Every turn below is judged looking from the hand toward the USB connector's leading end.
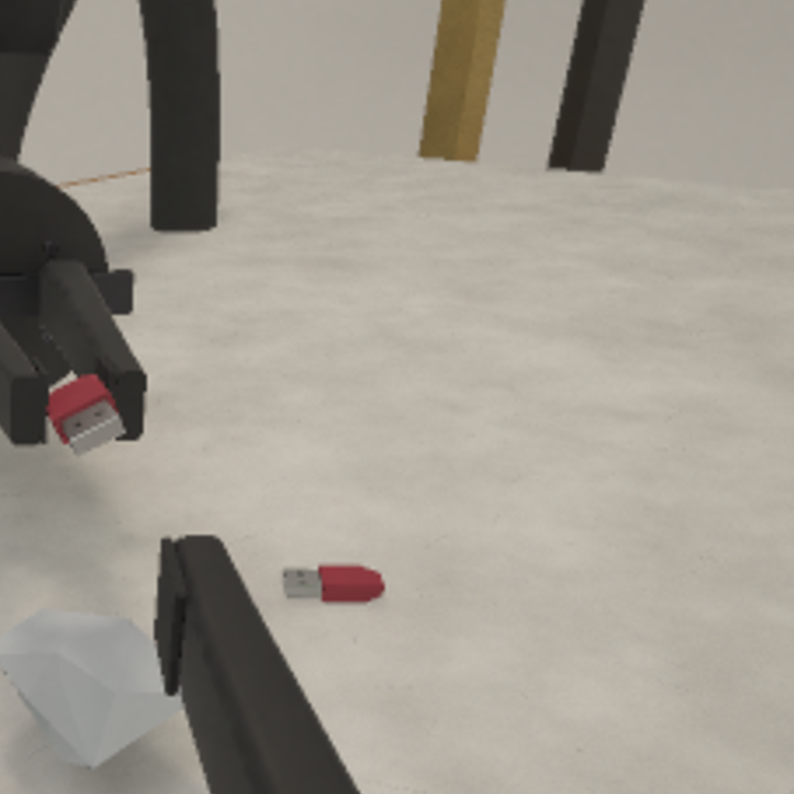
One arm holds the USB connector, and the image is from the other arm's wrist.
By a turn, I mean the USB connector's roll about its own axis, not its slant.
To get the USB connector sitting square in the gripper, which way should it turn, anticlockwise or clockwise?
Anticlockwise
